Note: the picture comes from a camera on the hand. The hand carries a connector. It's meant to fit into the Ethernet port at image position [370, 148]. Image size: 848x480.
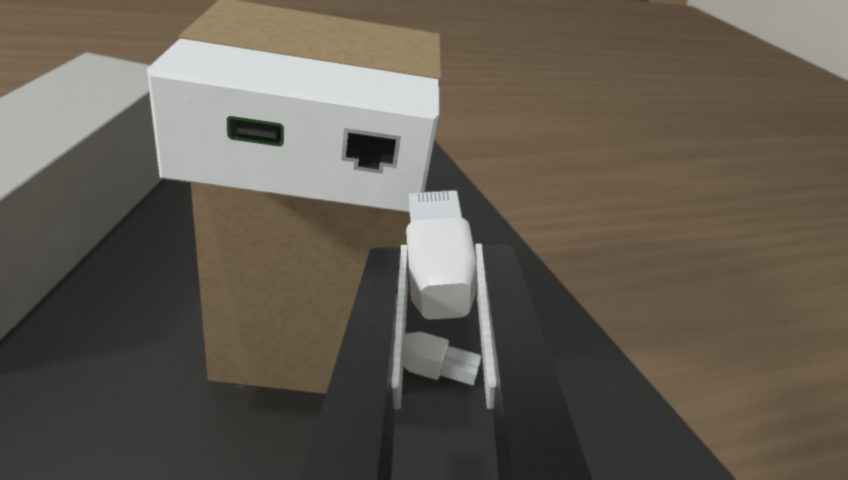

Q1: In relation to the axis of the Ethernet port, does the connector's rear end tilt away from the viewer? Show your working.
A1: Leading end at (432, 202)
30 mm back along its center line: (444, 288)
If it were straight, that would be at (432, 280)
The difference has a component of 6.9 px away from the viewer
At about 3.69 px/mm, that's 6.9 / 3.69 = 1.9 mm
Its rear end leans asin(1.9 / 30) = 4° that way, so its leading end points toward the viewer
Answer: Yes

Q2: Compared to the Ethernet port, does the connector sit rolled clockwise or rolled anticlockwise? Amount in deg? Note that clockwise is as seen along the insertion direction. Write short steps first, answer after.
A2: Across its leading end, its midline runs from (409, 203) to (456, 201)
Matched to the Ethernet port, that would run from (409, 200) to (455, 204)
So it's rolled about 11° anticlockwise
Answer: 11° anticlockwise

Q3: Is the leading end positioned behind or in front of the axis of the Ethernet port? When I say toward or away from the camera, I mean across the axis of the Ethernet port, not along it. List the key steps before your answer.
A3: Leading end at (432, 202), Ethernet port at (370, 148)
Gap along the axis ≈ 9.6 mm
Pushed straight in, it lands at (432, 182)
Its miss has a component of 28.2 px away from the viewer
Scale that way ≈ 3.44 px/mm
Offset = 28.2 / 3.44 = 8.2 mm
Answer: Behind

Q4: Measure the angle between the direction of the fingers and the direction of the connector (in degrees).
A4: 6

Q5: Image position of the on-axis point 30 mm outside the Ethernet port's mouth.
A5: (358, 214)

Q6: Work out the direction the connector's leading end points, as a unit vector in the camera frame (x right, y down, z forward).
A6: [-0.07, -0.64, 0.76]
